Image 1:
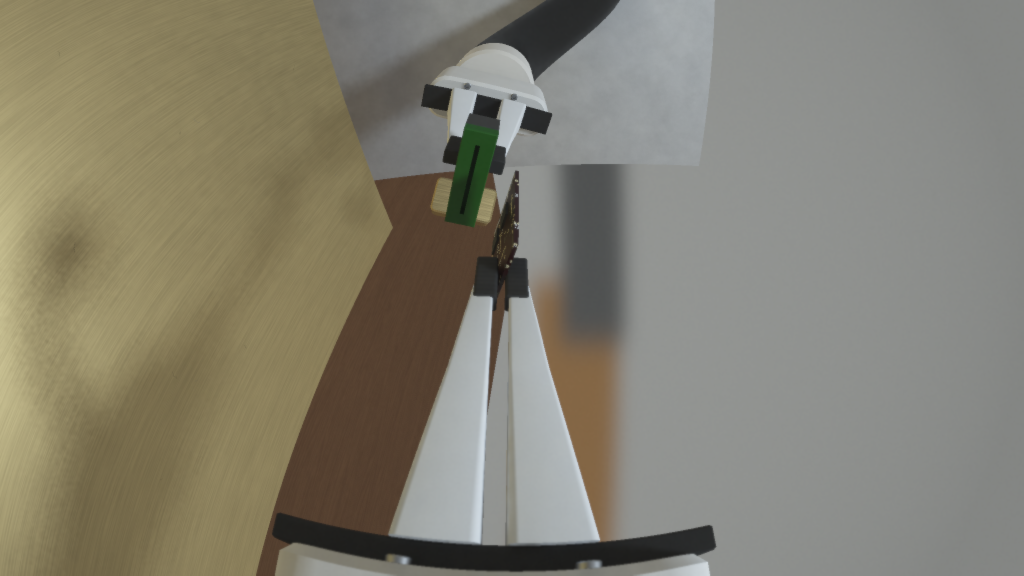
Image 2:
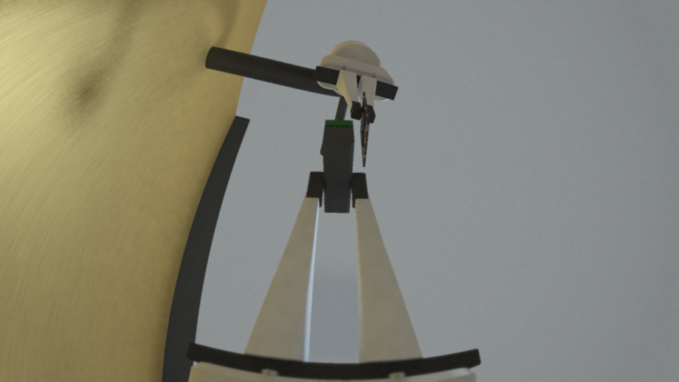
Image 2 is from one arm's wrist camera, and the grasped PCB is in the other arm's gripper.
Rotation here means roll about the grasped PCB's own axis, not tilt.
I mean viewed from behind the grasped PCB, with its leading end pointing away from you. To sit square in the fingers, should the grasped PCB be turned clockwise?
No
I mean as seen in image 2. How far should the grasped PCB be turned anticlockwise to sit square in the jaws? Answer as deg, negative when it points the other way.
-13
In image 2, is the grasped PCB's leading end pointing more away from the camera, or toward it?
Toward
